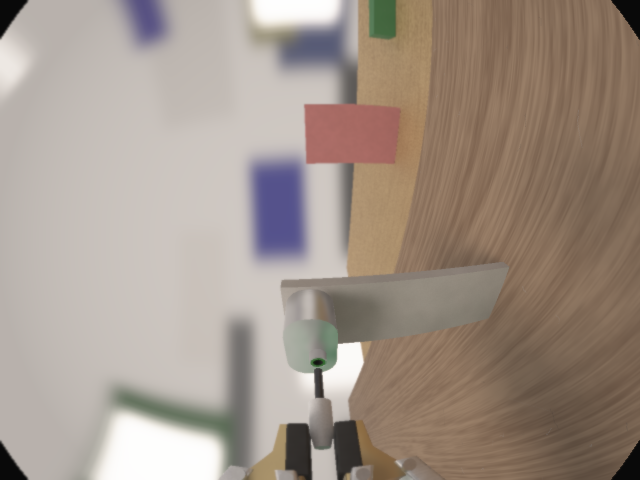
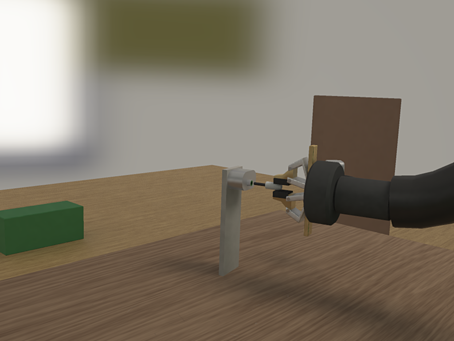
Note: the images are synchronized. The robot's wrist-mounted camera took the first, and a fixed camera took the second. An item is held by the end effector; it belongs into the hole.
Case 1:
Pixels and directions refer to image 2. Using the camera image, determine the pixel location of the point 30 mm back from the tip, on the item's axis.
(275, 186)
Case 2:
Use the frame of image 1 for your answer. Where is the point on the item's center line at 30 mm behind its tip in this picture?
(321, 427)
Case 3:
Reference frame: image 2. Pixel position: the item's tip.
(254, 183)
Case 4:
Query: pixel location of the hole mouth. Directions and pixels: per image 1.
(318, 362)
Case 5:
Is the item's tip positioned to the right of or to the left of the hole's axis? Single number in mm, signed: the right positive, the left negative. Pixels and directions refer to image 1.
-0.2
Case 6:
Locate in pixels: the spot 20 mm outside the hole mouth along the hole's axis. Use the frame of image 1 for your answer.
(320, 398)
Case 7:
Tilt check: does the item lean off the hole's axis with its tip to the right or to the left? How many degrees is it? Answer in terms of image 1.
0°
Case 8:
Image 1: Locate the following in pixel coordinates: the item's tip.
(318, 369)
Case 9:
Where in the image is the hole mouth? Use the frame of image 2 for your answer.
(251, 183)
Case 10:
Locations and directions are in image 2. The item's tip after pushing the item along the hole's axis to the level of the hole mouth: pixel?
(251, 183)
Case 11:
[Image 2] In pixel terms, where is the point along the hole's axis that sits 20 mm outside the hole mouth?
(265, 185)
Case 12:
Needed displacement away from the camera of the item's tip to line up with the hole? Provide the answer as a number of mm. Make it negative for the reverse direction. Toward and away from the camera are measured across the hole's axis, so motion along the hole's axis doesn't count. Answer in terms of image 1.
-0.5
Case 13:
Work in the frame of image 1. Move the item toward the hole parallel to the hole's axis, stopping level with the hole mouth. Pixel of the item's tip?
(317, 363)
